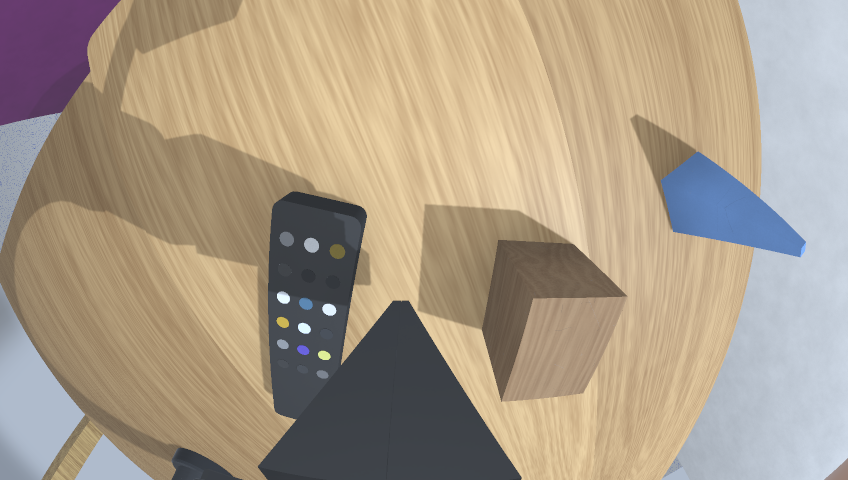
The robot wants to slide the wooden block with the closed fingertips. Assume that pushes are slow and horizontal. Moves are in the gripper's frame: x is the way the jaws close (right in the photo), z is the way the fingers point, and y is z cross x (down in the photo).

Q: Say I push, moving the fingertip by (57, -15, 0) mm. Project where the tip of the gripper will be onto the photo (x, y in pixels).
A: (532, 285)

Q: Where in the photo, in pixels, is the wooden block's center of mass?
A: (543, 317)

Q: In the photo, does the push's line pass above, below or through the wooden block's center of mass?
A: Above it

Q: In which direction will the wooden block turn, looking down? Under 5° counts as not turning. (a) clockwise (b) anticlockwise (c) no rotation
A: a
